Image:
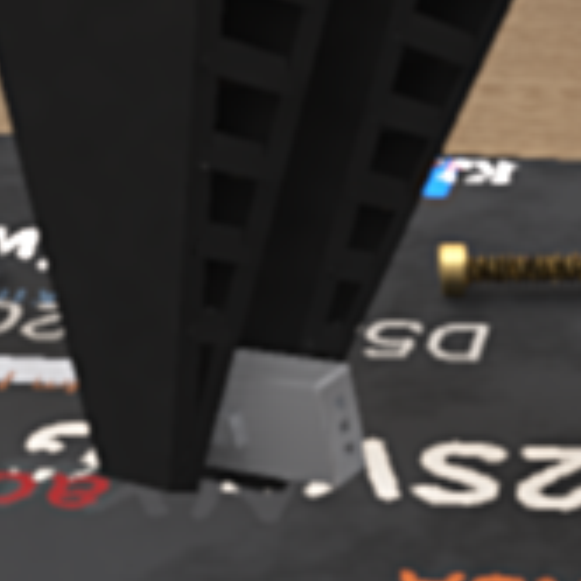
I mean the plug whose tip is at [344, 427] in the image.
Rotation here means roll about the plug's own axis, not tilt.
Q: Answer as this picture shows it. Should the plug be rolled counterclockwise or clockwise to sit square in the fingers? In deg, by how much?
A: Clockwise, 25.9°
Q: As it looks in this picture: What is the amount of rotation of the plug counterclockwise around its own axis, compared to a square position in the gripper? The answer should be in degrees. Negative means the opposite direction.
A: 25.9
